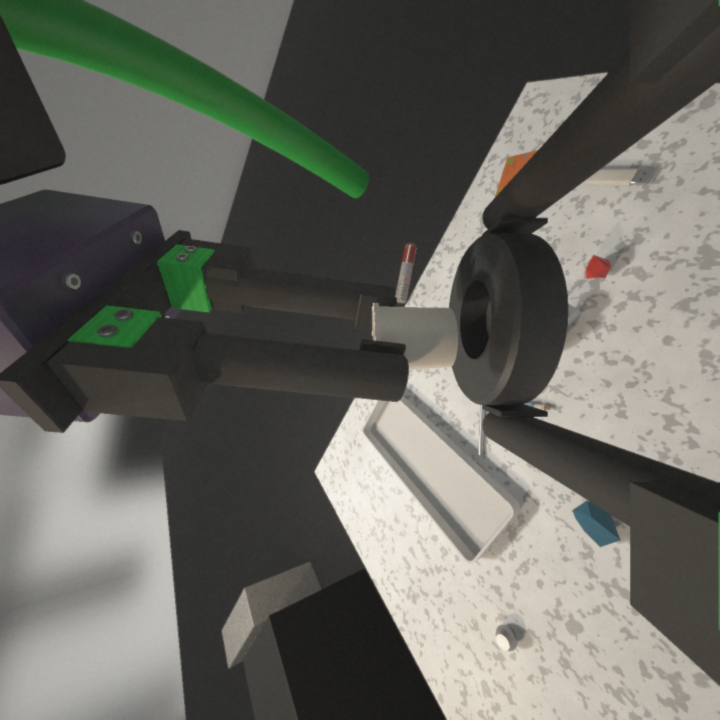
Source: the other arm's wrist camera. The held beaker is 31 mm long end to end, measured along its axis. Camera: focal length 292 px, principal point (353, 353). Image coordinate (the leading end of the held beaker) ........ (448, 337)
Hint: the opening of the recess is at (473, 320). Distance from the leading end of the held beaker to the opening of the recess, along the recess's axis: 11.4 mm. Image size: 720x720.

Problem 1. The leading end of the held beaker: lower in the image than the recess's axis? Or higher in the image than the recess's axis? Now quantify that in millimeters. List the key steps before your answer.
Leading end at (448, 337), recess at (473, 320)
Gap along the axis ≈ 11.4 mm
Pushed straight in, it lands at (476, 337)
Its miss has a component of 17.4 px down in the image
Scale that way ≈ 2.4 px/mm
Offset = 17.4 / 2.4 = 7.2 mm
Final answer: Lower, 7.2 mm

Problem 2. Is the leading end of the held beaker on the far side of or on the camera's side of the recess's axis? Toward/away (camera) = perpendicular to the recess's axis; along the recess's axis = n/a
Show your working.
Leading end at (448, 337), recess at (473, 320)
Gap along the axis ≈ 11.4 mm
Pushed straight in, it lands at (476, 337)
Its miss has a component of 2.9 px towards the camera
Scale that way ≈ 0.96 px/mm
Offset = 2.9 / 0.96 = 3.0 mm
Final answer: Camera's side
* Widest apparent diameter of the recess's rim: 79 px
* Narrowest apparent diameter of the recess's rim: 31 px
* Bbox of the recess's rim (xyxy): [460, 280, 491, 358]
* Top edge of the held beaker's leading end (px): (448, 307)
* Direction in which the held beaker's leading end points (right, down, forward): [1.00, -0.03, -0.04]
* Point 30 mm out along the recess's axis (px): (402, 320)
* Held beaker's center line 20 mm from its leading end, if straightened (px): (400, 337)
